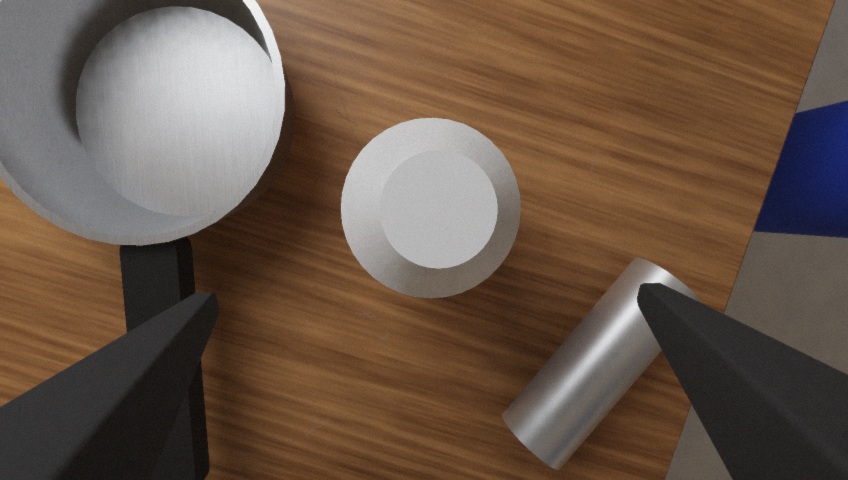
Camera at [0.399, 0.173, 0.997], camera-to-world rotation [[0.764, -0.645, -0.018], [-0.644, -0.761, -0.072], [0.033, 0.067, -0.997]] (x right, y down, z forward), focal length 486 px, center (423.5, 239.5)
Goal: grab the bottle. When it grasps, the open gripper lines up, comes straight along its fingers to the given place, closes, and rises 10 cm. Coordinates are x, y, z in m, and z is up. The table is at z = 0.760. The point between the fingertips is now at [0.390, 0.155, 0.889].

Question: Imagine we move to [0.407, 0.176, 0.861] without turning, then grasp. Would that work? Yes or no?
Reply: Yes
